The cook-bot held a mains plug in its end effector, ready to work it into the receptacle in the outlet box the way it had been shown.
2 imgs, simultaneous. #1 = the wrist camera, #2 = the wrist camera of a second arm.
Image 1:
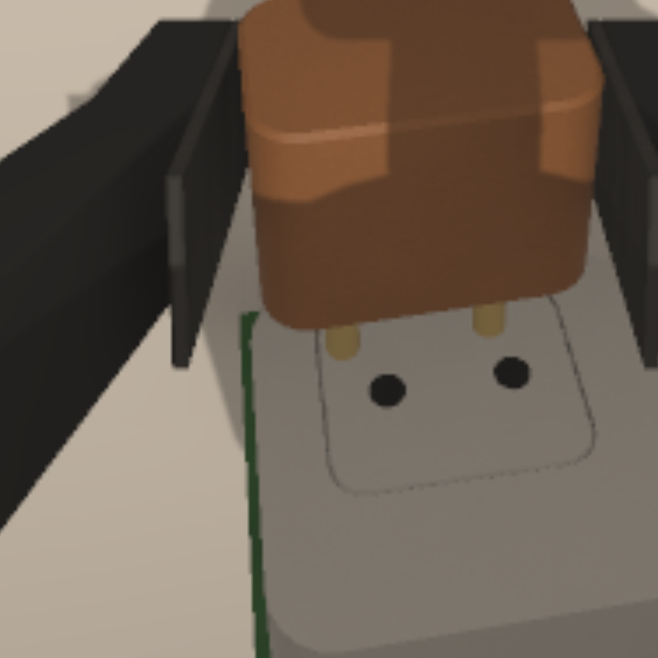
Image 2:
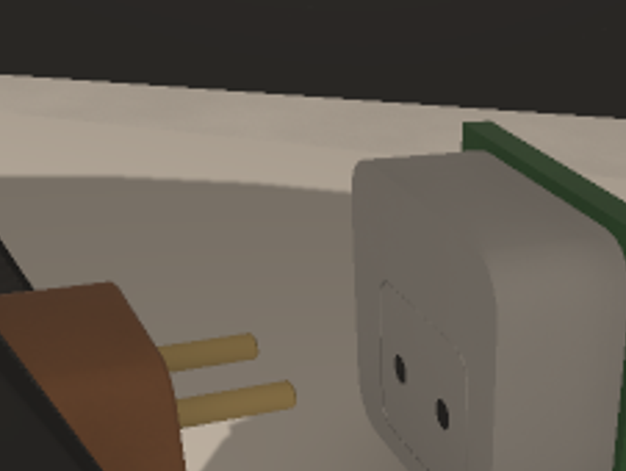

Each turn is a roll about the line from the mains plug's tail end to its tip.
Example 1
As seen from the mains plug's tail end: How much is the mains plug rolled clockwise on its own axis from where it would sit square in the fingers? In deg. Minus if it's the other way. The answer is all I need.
-10
